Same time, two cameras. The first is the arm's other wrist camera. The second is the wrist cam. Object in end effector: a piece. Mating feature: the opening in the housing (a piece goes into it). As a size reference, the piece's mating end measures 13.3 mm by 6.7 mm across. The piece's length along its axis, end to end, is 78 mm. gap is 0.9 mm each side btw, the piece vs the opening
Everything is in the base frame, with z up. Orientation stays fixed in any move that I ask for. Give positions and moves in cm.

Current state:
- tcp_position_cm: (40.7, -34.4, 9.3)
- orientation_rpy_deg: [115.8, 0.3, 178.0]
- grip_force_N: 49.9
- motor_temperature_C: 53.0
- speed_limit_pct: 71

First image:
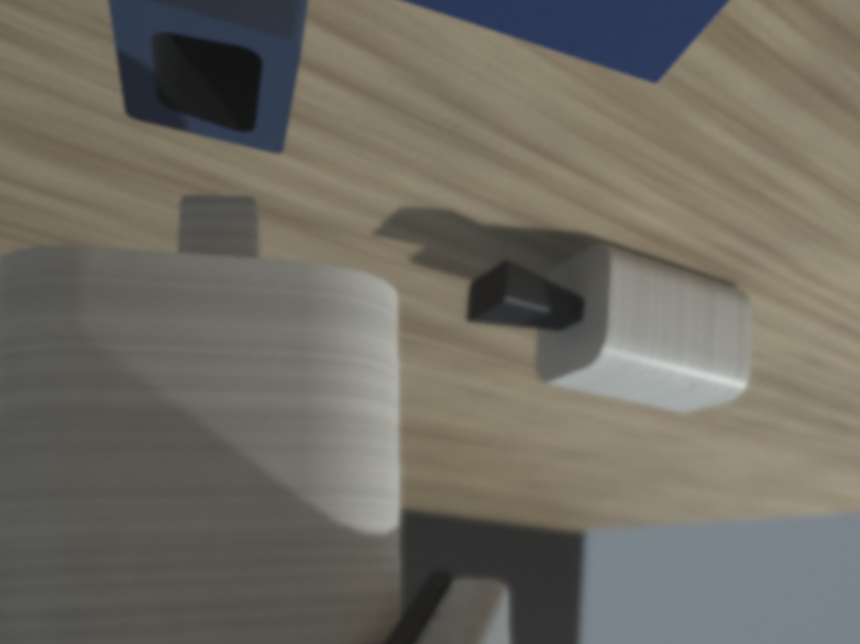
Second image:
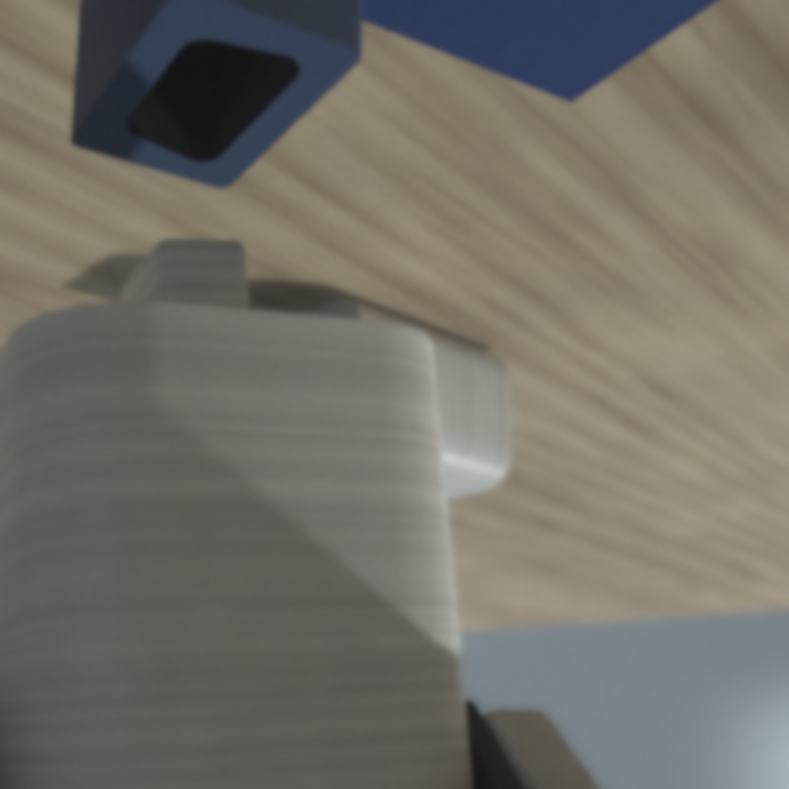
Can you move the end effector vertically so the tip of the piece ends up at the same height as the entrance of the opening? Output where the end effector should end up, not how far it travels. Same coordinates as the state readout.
(40.7, -34.4, 8.4)
